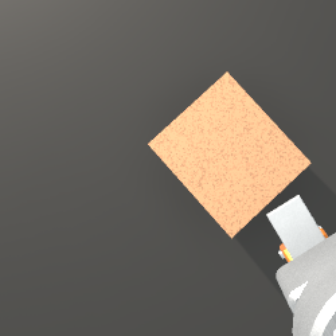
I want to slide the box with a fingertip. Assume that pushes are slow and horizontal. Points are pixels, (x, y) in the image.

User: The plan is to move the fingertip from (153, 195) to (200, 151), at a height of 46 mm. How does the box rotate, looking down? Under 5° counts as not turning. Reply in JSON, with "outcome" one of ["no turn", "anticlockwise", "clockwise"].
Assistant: {"outcome": "clockwise"}
